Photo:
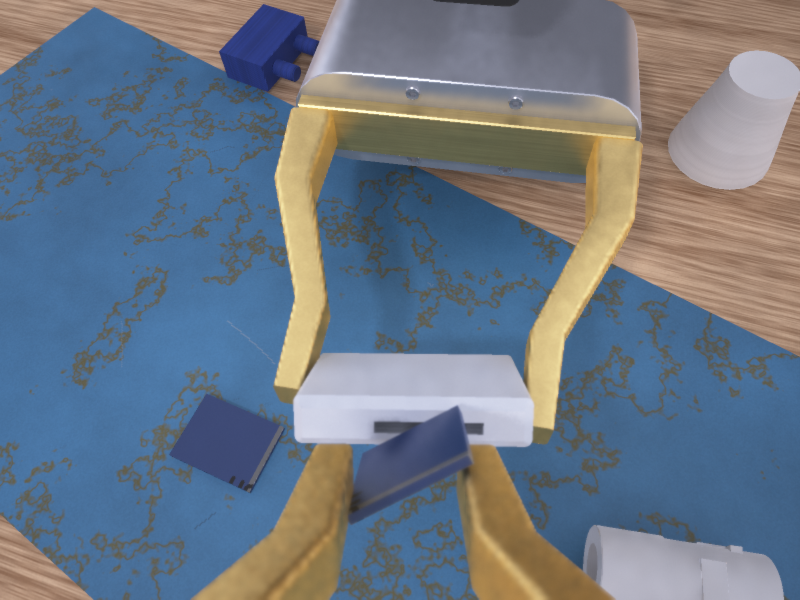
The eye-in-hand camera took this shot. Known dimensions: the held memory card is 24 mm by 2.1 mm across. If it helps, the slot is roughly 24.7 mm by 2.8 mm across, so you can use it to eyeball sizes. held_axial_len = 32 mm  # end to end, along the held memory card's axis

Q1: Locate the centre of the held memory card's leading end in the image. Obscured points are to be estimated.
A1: [412, 433]

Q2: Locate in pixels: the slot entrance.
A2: [428, 428]

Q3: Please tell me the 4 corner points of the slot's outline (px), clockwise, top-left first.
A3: [374, 421], [483, 423], [483, 434], [374, 433]

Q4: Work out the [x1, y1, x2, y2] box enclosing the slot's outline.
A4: [374, 421, 483, 434]

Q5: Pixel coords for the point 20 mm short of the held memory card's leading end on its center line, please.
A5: [410, 465]

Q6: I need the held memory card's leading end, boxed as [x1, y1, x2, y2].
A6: [362, 404, 461, 460]

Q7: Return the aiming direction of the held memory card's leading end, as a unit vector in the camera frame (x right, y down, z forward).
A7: [0.04, -0.09, 1.00]

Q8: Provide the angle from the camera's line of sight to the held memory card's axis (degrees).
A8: 17

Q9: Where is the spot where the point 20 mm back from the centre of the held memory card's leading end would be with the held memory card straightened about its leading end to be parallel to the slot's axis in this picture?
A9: [409, 475]

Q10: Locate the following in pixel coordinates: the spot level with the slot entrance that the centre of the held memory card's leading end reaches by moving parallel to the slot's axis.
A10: [412, 430]

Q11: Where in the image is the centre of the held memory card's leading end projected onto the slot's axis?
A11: [428, 430]

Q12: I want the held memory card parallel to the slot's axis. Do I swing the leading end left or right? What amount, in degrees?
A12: 0°

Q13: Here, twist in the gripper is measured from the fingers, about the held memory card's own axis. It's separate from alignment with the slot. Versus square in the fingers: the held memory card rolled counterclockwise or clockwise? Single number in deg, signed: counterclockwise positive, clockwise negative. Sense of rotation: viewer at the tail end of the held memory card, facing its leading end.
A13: 28

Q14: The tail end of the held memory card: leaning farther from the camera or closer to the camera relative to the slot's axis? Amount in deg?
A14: 6° closer

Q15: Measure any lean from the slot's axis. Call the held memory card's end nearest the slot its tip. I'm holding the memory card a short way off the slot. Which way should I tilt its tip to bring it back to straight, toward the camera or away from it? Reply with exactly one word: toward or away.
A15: toward

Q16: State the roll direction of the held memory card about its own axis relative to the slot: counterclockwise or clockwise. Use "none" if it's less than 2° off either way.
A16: counterclockwise

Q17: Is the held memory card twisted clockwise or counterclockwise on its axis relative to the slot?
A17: counterclockwise

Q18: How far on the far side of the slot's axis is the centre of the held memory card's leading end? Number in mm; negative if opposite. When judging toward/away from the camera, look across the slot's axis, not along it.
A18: 0.7

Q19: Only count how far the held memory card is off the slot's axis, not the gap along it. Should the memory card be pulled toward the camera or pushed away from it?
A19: pulled
